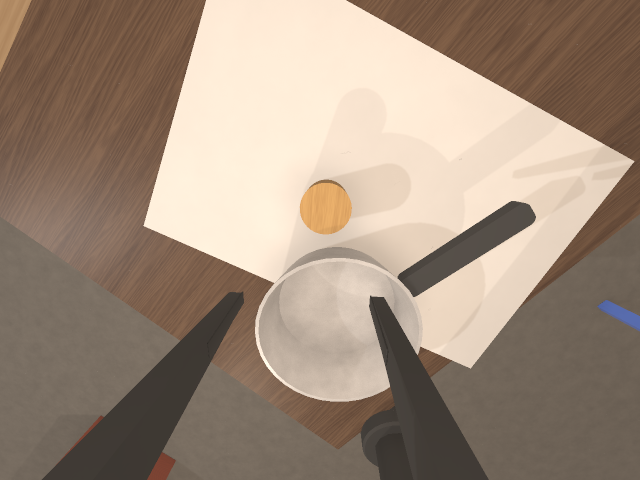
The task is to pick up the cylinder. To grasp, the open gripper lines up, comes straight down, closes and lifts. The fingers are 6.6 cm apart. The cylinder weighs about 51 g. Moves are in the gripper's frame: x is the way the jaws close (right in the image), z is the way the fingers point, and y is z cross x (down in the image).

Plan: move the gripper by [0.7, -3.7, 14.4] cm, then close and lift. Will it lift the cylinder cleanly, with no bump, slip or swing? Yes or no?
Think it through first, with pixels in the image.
Open fingertips: [293, 194] and [358, 195]
Their height above the table: 1.9 cm
Way in: clear.
The fingers overlap it by 2.8 cm from their tips.
Width at the pads: 4.5 cm
Once gripped, the pads press on it about 15° from head-on.
Weight: about 51 g
Center of mass: [325, 205], 1.0 cm horizontally from the middle of where it's gripped
The pads can hold that.
Answer: Yes
